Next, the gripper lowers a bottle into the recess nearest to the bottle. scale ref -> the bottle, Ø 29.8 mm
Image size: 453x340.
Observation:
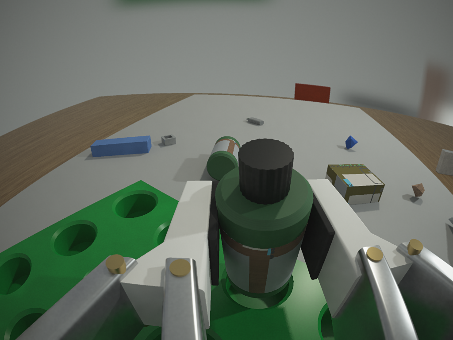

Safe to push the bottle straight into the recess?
Not yet. Swing the bottle's rear end 11° away from the camera, pivoting on its lower end. Then push it straight in.
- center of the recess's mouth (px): x=257, y=279
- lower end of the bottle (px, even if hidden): x=259, y=270
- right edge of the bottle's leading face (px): x=286, y=272
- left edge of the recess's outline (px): x=226, y=275
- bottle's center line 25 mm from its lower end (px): x=261, y=239
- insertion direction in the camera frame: [0.00, 0.89, 0.46]
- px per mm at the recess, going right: 2.1
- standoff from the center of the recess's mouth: 7 mm
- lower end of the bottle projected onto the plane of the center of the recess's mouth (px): x=257, y=279
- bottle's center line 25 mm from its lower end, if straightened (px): x=264, y=230
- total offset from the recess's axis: 0 mm
